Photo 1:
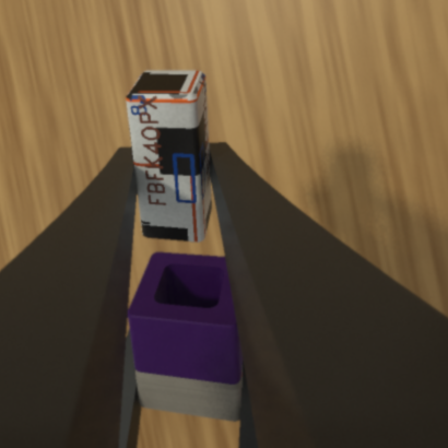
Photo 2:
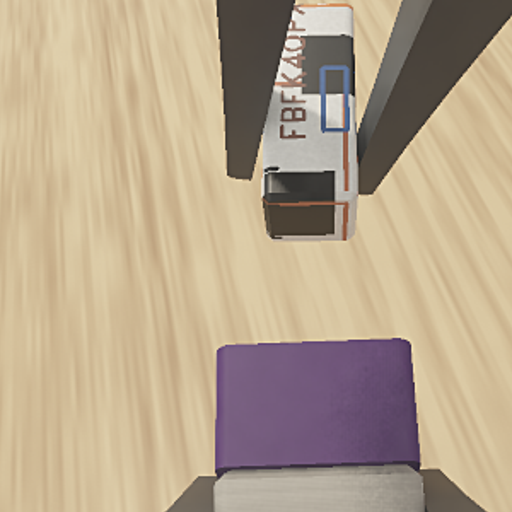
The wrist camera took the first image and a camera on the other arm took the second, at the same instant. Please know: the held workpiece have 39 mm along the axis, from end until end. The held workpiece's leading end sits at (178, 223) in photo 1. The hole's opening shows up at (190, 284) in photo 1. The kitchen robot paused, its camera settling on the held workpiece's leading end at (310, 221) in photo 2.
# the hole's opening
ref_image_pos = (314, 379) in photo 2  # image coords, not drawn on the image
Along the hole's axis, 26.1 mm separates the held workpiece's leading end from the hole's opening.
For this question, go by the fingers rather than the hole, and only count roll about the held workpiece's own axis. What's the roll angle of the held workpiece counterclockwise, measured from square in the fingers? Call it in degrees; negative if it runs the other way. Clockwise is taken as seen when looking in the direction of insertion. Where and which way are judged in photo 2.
-13
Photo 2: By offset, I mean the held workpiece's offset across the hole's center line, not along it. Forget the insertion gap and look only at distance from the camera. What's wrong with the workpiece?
Too close to the camera.
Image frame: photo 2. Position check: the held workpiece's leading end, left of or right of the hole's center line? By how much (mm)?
right, 0.3 mm
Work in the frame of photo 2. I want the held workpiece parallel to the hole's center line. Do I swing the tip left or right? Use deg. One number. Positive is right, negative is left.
2
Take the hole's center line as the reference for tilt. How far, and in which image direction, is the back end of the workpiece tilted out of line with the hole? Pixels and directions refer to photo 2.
2° to the right
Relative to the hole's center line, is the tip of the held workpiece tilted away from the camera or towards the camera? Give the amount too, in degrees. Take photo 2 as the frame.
away, 5 degrees
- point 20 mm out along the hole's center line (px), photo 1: (185, 225)
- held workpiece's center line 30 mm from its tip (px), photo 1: (169, 119)
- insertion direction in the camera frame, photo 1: [0.09, 0.93, 0.35]
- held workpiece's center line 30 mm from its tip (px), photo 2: (309, 75)
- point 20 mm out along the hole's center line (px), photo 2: (310, 278)
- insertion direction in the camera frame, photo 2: [0.02, 0.93, -0.37]
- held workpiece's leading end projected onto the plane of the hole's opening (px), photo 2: (315, 358)
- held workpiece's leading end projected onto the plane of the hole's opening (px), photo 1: (185, 304)
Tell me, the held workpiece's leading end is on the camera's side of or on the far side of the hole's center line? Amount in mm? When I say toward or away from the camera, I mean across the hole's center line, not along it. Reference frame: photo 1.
camera's side, 8.4 mm
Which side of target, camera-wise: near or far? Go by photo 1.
Near.
